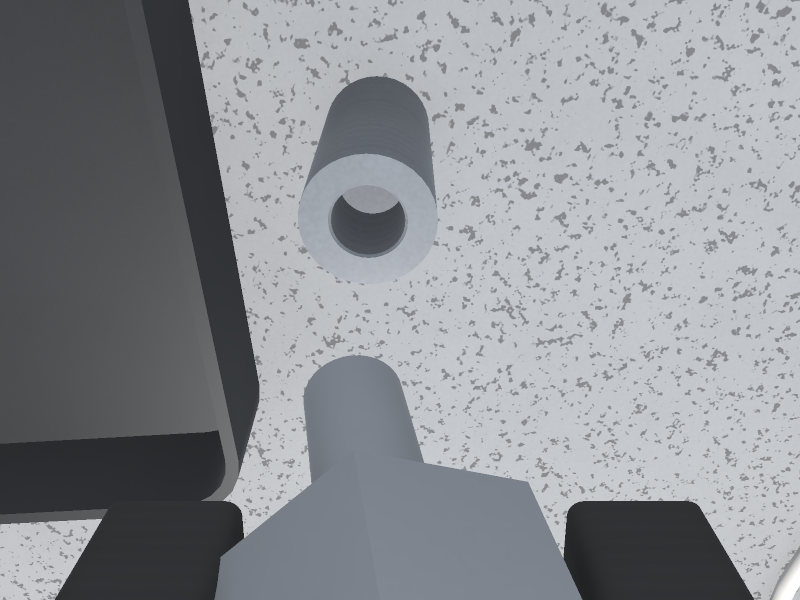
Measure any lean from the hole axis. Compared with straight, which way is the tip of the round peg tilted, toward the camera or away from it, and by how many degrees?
Away from the camera, 2°
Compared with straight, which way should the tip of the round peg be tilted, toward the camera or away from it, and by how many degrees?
Toward the camera, 2°
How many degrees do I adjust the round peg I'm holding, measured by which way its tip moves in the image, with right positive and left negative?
9°
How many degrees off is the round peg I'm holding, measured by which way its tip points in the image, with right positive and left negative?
-9°
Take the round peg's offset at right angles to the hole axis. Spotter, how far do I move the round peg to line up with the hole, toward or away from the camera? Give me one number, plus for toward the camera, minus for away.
+3.0 mm
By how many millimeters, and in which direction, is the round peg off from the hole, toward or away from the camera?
3.0 mm away from the camera
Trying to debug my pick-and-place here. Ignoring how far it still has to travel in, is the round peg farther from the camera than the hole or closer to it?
Farther
